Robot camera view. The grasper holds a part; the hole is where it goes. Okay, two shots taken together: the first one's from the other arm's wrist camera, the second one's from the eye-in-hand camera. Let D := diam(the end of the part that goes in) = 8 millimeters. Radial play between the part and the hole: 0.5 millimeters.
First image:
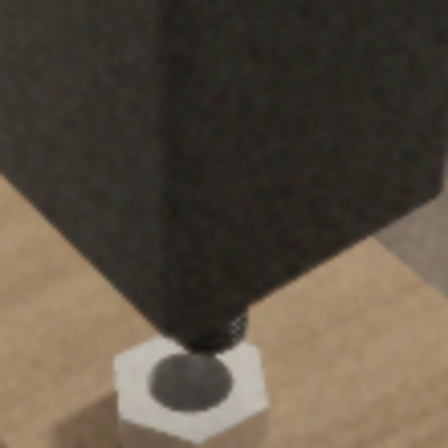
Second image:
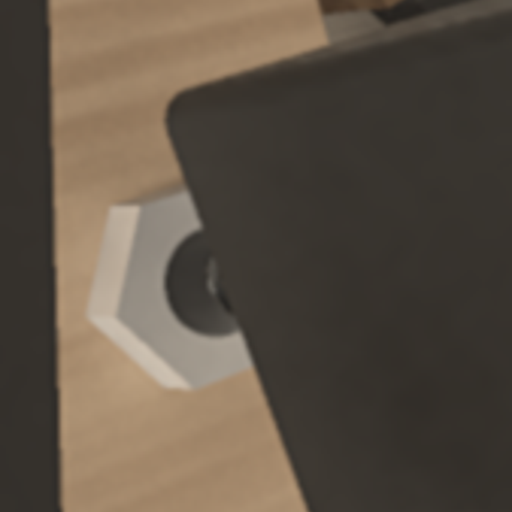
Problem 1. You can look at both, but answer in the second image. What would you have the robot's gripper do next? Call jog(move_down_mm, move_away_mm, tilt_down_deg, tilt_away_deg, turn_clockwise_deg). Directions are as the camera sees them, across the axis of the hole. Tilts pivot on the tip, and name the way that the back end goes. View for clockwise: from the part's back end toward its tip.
jog(0.8, 1.7, 6, -2, 0)
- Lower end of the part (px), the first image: (207, 327)
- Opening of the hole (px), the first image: (189, 381)
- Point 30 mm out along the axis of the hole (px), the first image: (188, 136)
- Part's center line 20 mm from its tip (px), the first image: (209, 174)
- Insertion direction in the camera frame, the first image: [0.02, 0.60, 0.80]
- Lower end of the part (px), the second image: (251, 272)
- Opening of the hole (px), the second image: (217, 281)
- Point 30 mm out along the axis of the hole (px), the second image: (444, 288)
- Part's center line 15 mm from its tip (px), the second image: (369, 255)
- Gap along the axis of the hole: 8 mm
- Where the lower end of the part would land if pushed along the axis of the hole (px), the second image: (198, 270)
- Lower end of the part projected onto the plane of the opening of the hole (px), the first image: (207, 383)

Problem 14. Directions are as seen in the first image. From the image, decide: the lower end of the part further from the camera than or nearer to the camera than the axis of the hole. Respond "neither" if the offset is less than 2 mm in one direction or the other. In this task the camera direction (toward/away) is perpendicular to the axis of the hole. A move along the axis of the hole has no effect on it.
neither

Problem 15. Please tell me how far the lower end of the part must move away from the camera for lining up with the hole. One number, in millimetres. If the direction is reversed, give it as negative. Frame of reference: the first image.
0
